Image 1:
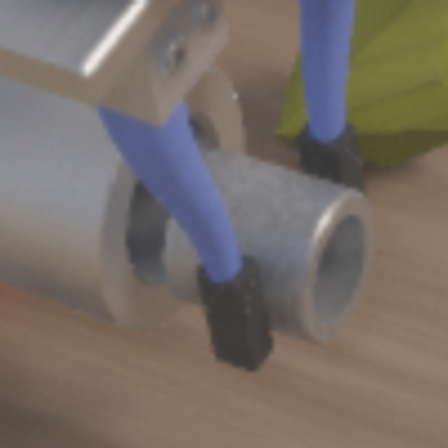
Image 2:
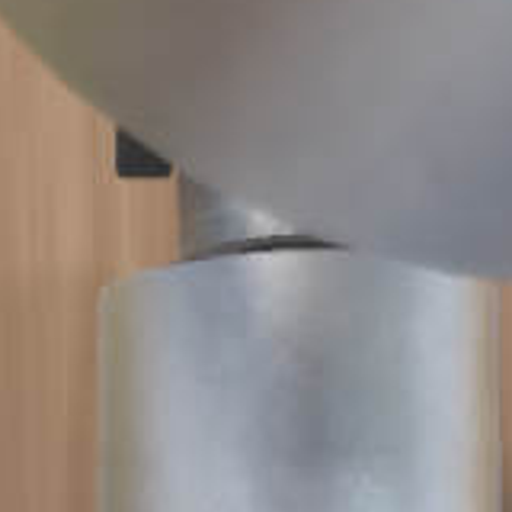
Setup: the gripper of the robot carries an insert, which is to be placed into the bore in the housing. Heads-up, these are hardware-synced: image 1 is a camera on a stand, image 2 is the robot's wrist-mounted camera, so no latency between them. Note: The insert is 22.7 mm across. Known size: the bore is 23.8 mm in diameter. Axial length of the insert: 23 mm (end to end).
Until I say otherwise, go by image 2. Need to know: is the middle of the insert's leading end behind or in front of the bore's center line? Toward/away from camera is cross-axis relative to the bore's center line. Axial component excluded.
behind

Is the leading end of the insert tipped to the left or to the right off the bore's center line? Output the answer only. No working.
right

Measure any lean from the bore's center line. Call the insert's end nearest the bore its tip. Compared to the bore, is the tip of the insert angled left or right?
Right.

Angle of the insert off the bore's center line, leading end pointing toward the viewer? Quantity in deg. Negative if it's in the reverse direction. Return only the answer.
-1

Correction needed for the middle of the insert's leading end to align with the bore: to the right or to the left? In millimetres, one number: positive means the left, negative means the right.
-0.5
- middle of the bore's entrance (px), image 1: (174, 200)
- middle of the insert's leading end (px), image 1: (204, 225)
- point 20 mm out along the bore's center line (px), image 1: (293, 244)
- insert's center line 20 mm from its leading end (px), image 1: (324, 264)
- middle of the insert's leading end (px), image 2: (289, 260)
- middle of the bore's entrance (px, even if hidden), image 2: (294, 297)
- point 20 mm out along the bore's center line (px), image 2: (293, 99)
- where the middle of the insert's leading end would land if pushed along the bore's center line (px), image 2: (289, 303)
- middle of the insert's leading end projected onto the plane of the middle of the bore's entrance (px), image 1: (177, 216)

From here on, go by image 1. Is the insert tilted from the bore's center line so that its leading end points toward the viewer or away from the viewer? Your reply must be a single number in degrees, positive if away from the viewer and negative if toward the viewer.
0

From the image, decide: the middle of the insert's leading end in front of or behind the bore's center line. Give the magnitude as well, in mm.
behind, 2.4 mm

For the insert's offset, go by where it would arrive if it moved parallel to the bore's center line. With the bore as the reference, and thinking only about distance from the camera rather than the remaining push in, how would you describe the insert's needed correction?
Closer to the camera
